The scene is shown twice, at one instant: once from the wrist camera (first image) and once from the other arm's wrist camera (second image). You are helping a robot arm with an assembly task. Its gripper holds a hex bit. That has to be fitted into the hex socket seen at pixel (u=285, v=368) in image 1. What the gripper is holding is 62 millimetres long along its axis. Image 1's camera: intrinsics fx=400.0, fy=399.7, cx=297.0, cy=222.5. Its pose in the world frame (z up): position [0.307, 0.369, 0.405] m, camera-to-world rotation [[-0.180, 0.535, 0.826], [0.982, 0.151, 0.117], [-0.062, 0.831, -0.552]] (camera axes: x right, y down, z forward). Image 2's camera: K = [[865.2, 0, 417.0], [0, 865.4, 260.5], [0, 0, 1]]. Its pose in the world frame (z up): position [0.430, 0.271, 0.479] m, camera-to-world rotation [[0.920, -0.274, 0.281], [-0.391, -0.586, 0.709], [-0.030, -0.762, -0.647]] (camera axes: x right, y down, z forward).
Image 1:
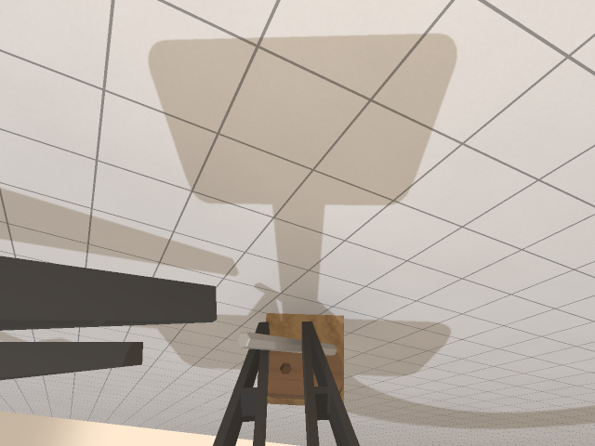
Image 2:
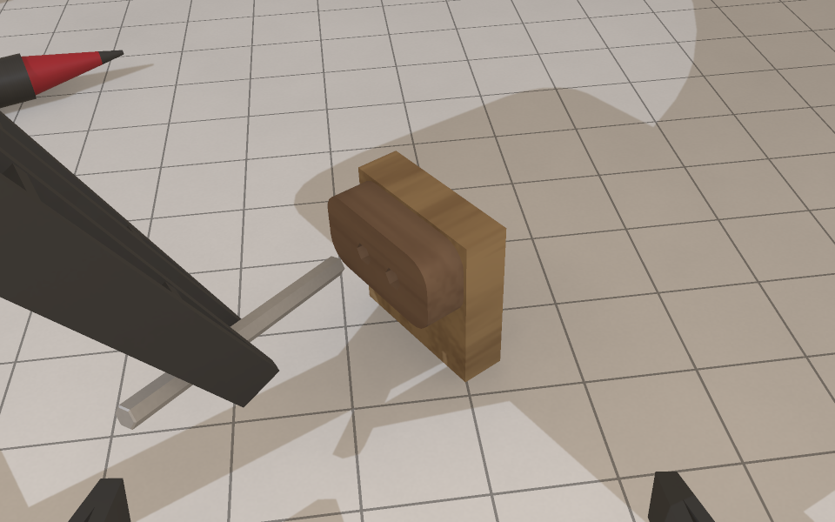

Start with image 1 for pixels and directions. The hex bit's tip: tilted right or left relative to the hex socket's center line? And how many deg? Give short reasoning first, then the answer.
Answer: Tip at (332,350)
50 mm back along its center line: (265,342)
If it were straight, that would be at (331,301)
The difference has a component of 72.1 px left
At about 3.32 px/mm, that's 72.1 / 3.32 = 21.7 mm
Its tail end leans asin(21.7 / 50) = 26° that way, so its tip points right
Answer: 26° right

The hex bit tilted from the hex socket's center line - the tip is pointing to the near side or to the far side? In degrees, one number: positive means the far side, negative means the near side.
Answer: 8

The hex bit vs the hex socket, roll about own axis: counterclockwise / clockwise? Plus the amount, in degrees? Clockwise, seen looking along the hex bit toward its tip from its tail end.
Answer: 5° counterclockwise

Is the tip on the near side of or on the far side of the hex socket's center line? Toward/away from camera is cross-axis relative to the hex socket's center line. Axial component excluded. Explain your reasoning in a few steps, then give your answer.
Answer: Image 1: tip at (332,350), hex socket at (285,368)
Image 2: tip at (336,265), hex socket at (392,279)
Let g be the gap along the axis, d the offset away from image 1's camera, and s the offset to the right in image 1
s ≈ 19.8 mm
In image 1 it looks -1.0 mm out along the axis: 0.26 g + 0.94 d - 0.21 s = -1.0
In image 2 it looks 9.3 mm out along the axis: 0.91 g + 0.23 d + 0.35 s = 9.3
Solving: g = 1.9 mm, d = 2.8 mm
Answer: Far side
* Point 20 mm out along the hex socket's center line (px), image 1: (280,354)
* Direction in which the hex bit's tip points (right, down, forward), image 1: [0.47, 0.31, 0.83]
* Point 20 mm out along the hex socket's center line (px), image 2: (307,324)
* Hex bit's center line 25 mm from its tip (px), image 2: (265,316)
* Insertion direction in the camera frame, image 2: [0.79, -0.41, 0.45]
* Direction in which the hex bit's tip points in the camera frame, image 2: [0.47, -0.39, 0.79]
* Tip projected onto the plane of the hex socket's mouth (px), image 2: (343,261)
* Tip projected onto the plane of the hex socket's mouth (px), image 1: (332,351)

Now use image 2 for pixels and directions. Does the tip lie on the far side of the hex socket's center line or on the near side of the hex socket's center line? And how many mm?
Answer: 18.4 mm to the far side

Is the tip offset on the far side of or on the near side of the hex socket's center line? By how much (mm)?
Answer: 18.4 mm to the far side
